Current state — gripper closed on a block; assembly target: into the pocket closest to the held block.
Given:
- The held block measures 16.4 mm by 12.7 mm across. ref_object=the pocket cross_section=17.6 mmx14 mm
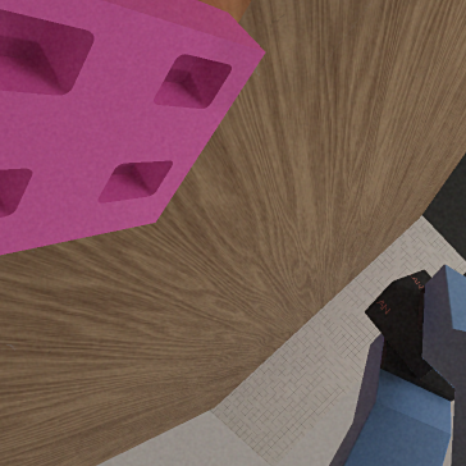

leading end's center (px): [395, 290]
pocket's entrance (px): [194, 83]
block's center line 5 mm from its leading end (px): [408, 305]
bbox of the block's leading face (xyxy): [362, 268, 426, 313]
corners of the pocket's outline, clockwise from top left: [179, 52], [234, 65], [207, 109], [150, 104]
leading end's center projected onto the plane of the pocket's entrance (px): [192, 83]
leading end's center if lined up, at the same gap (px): [396, 289]
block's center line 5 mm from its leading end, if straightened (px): [409, 304]

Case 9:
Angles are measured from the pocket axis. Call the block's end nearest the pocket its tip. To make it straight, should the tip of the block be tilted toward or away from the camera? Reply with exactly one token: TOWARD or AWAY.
TOWARD

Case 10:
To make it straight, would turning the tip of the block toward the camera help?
Yes

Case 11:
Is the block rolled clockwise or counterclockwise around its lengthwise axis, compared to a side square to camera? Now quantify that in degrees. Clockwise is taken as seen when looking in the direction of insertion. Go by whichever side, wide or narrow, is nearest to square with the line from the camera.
34 degrees counterclockwise

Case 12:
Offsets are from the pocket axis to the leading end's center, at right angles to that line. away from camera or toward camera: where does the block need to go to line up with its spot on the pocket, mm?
away from camera, 0.7 mm

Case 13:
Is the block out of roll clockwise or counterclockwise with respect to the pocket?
counterclockwise

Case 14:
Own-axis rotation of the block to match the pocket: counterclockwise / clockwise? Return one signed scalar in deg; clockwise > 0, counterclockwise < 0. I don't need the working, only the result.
7
